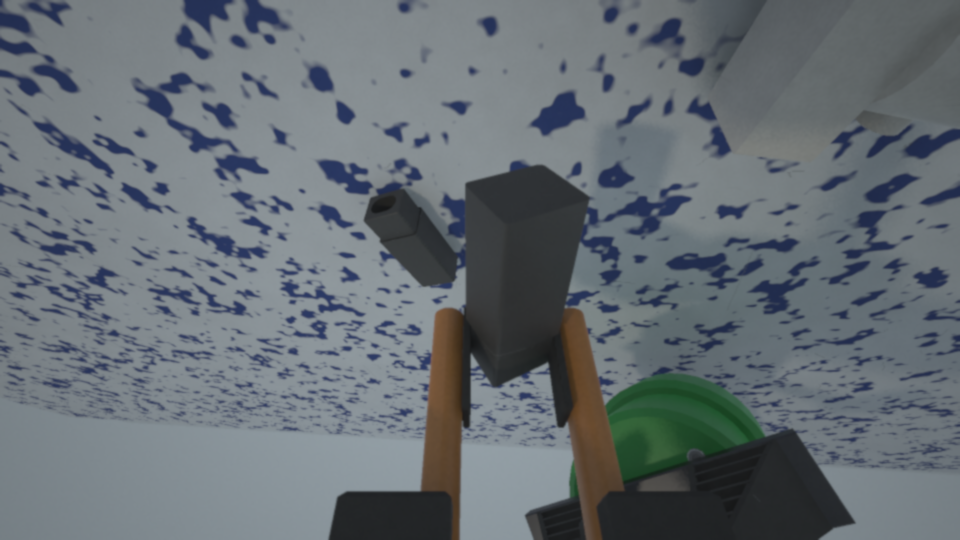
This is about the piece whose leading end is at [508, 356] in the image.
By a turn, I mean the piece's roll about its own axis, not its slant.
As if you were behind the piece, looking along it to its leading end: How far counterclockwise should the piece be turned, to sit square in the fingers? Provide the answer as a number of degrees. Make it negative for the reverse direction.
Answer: -28.0
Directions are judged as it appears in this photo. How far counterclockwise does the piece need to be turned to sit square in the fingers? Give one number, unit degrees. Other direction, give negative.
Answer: -28.0
